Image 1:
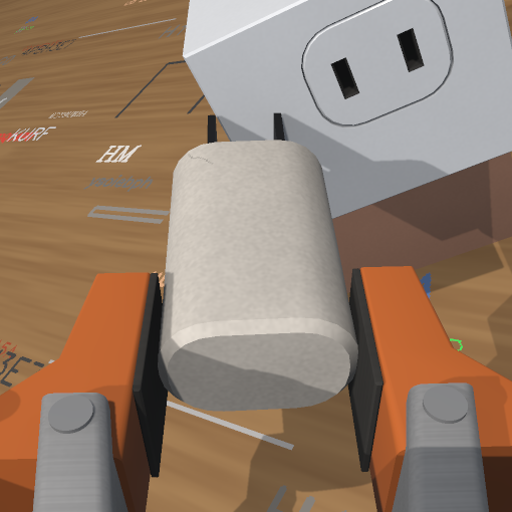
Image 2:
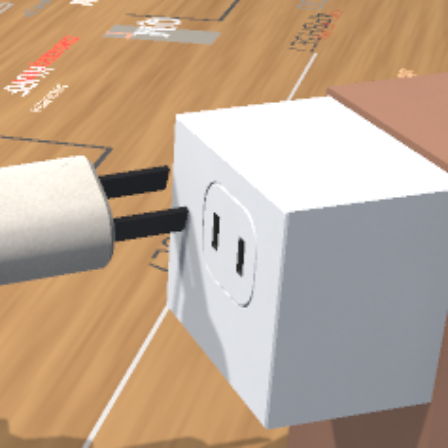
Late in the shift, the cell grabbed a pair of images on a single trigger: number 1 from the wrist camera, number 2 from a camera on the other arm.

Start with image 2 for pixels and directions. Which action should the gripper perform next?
Roll the grasped power plug 24° counterclockwise, as seen from its rear end. Shift the grasped power plug 11.2 mm toward the bottom of the picture and 25.4 mm to the near side. Then push it straight in.
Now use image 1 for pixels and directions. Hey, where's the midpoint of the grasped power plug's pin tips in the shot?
(244, 127)
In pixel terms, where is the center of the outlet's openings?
(377, 64)
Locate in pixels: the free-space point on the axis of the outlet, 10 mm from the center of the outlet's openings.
(386, 89)
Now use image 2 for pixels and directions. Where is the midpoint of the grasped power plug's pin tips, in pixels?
(176, 197)
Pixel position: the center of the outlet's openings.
(227, 244)
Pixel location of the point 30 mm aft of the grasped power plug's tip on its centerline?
(47, 218)
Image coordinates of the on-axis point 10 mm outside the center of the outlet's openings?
(181, 250)
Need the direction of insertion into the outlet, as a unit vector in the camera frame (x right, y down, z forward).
[0.97, -0.15, 0.17]
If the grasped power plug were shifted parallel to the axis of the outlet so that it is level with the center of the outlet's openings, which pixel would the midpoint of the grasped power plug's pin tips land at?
(178, 197)
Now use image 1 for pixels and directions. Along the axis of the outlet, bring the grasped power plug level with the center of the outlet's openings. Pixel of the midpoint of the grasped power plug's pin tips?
(244, 126)
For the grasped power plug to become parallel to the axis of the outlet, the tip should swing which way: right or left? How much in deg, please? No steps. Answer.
Right, 1°
